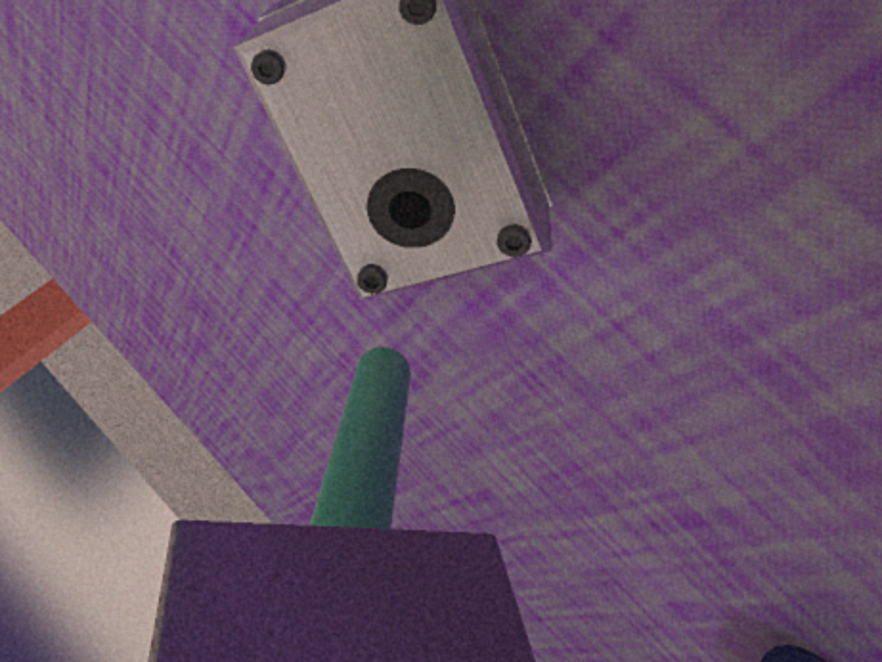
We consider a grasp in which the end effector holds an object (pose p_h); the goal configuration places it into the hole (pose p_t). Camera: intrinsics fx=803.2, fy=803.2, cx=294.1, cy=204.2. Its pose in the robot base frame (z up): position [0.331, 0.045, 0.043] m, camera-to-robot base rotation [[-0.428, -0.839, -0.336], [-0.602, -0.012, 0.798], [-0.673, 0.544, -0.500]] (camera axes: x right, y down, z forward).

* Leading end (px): (383, 372)
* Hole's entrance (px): (409, 210)
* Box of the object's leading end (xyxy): [356, 346, 410, 397]
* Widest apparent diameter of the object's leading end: 55 px
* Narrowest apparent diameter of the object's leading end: 50 px
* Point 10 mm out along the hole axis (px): (403, 236)
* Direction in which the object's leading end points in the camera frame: [0.19, -0.19, 0.96]
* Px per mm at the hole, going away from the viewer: 4.6
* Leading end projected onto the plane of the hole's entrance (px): (416, 228)
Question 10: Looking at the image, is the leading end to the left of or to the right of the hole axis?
Right
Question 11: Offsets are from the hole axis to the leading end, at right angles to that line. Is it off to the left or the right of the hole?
right
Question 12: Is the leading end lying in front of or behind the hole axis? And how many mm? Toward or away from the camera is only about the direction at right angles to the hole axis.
Behind, 4 mm
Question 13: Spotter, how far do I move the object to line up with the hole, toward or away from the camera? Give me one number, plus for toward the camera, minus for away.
+4 mm
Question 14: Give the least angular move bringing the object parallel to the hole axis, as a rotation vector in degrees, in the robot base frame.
[-10, -12, -8]
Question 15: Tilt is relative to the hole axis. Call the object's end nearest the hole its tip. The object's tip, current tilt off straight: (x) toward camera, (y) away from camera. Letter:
y
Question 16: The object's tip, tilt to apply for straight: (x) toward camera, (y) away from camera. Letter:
x
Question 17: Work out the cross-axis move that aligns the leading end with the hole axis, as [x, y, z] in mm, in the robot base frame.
[4.0, -0.2, -0.2]
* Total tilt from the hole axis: 17°
